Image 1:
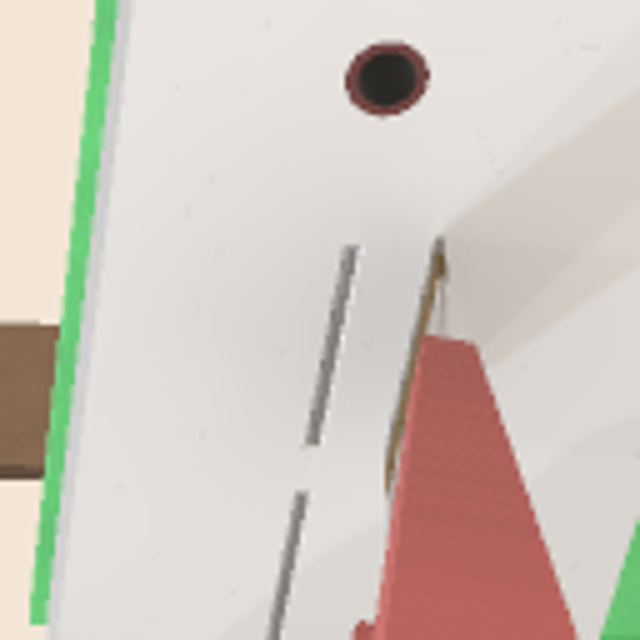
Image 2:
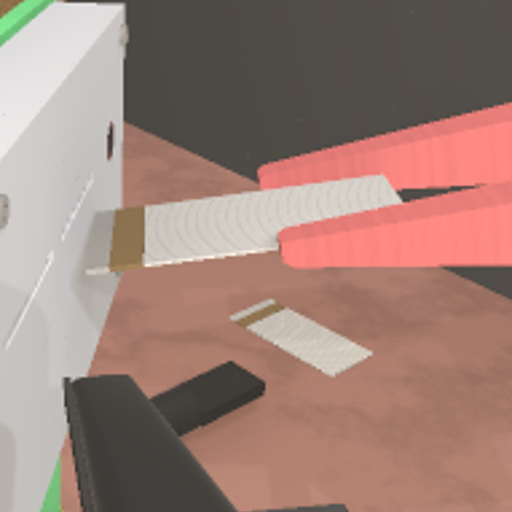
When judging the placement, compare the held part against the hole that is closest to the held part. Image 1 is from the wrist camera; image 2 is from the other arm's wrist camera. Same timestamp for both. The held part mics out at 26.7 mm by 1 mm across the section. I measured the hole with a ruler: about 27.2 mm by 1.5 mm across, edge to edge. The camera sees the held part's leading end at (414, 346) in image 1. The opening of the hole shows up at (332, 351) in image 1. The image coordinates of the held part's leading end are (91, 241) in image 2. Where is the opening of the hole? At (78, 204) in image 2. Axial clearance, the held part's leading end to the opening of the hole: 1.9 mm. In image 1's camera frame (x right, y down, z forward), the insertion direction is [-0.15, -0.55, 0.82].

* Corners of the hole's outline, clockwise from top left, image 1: (346, 247), (359, 248), (319, 447), (306, 447)
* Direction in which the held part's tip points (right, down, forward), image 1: [0.00, -0.42, 0.91]
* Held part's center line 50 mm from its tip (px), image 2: (367, 205)
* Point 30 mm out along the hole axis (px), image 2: (247, 218)
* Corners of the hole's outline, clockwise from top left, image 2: (92, 172), (92, 179), (61, 240), (61, 232)
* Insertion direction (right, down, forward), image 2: [-0.98, -0.07, 0.19]
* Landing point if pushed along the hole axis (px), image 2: (81, 240)
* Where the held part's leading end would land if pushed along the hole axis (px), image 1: (411, 336)
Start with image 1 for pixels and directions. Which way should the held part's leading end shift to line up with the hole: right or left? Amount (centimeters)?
Left, 0.88 cm
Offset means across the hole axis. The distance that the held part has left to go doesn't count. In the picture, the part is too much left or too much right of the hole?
Too much right
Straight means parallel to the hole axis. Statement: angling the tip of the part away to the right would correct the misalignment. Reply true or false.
false
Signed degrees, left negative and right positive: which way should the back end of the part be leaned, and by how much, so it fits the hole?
+7°
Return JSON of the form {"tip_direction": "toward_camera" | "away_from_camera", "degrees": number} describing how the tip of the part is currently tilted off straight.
{"tip_direction": "away_from_camera", "degrees": 11}
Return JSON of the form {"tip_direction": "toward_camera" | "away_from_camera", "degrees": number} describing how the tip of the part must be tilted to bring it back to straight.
{"tip_direction": "toward_camera", "degrees": 11}
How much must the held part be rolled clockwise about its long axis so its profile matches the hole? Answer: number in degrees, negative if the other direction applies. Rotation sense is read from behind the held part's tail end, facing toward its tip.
-2
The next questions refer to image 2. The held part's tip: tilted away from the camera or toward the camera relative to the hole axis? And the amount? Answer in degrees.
Toward, 3°
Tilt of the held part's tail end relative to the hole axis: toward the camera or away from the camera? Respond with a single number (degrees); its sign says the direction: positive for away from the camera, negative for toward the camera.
3
